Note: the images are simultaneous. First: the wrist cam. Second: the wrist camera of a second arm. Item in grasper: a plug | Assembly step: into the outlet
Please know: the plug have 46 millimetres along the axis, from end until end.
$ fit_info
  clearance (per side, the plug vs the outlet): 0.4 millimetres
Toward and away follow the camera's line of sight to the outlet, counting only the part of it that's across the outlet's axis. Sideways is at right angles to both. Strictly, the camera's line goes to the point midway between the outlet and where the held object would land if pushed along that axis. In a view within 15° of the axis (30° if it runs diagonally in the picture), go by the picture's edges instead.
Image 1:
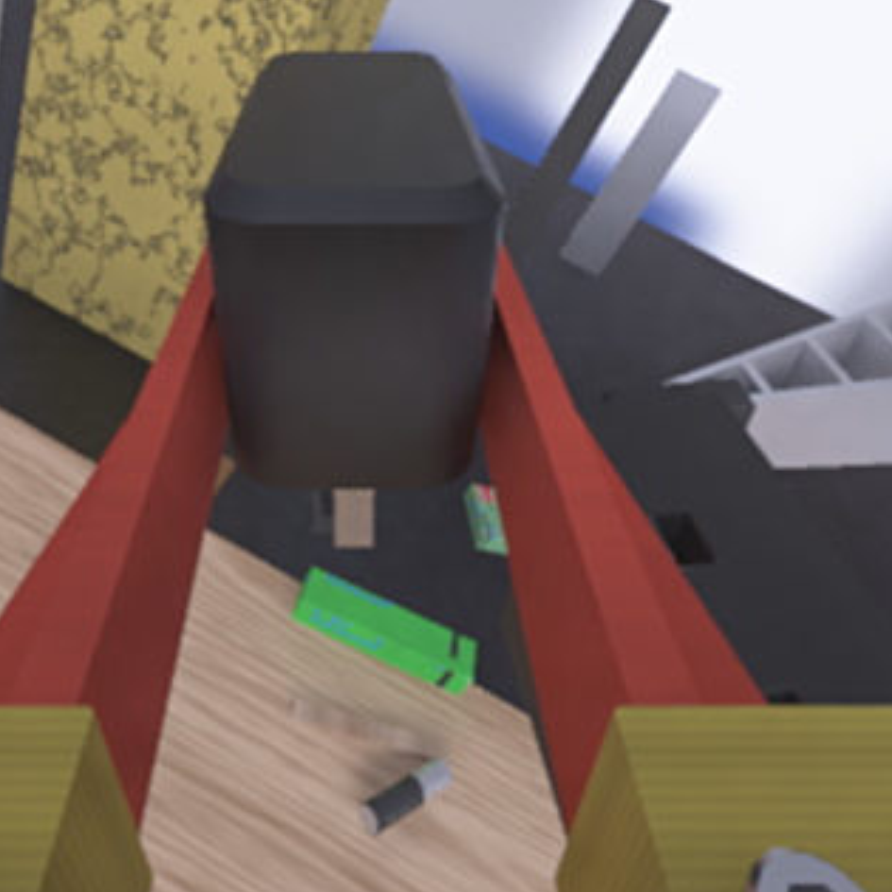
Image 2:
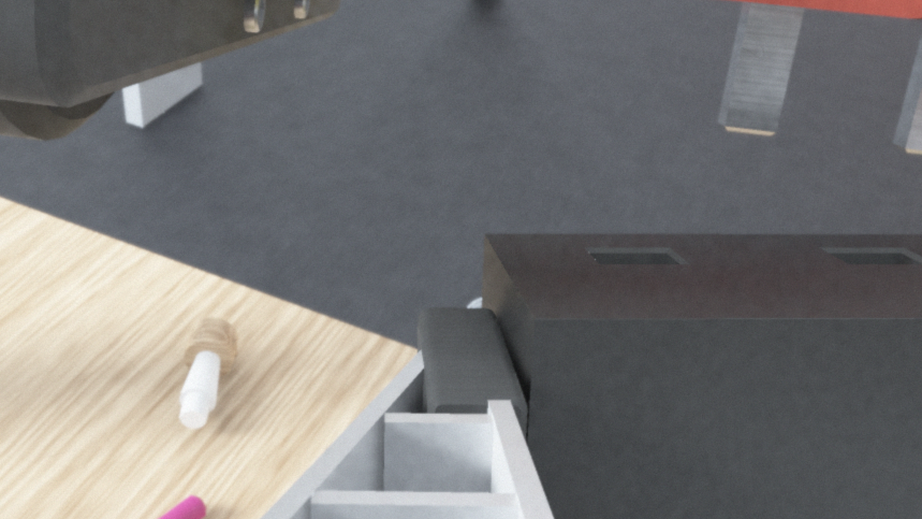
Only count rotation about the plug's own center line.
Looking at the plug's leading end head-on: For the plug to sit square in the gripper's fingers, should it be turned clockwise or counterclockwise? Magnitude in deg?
0°
